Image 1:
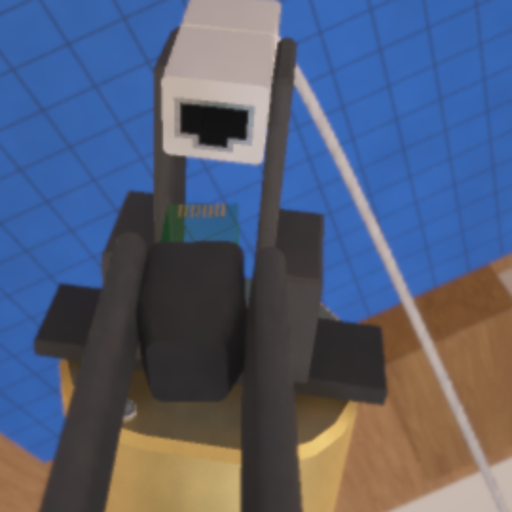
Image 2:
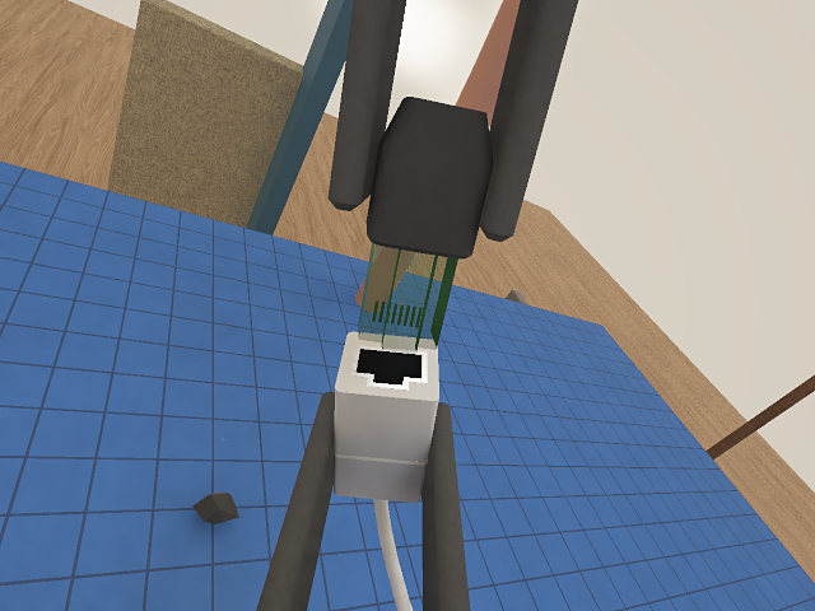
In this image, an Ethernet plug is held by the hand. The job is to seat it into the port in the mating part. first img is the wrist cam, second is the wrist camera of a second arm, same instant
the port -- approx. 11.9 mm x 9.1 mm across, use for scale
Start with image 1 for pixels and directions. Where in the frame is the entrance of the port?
[213, 121]
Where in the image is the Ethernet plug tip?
[203, 219]
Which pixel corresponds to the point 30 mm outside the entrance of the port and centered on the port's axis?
[182, 256]
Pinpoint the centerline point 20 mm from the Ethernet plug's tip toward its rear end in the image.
[195, 302]
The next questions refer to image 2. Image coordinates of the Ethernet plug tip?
[396, 336]
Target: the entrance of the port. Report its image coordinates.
[390, 363]
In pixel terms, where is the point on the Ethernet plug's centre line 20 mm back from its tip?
[422, 205]
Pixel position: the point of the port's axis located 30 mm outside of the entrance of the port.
[405, 210]
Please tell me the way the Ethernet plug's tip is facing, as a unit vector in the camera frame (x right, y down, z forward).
[-0.19, 0.92, 0.35]
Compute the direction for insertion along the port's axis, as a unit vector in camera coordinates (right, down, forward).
[-0.09, 0.83, 0.55]
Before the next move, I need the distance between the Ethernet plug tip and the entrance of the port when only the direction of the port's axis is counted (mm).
13.8
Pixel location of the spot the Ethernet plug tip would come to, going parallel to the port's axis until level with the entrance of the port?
[389, 401]
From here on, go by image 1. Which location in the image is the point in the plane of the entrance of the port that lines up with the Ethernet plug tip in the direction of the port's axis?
[215, 163]
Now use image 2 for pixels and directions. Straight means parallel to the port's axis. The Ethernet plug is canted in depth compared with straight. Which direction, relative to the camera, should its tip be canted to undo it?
Away from the camera
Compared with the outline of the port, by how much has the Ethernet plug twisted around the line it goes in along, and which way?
Anticlockwise, 5°.
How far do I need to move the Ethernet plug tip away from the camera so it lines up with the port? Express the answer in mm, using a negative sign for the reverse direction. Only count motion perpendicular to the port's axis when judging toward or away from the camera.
9.9
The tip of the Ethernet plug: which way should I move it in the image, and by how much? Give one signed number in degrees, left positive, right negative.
-5°
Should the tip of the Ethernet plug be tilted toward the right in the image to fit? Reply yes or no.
yes
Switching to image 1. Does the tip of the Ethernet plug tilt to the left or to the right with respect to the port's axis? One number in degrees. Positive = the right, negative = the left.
-3
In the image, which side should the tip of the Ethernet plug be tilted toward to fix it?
Right
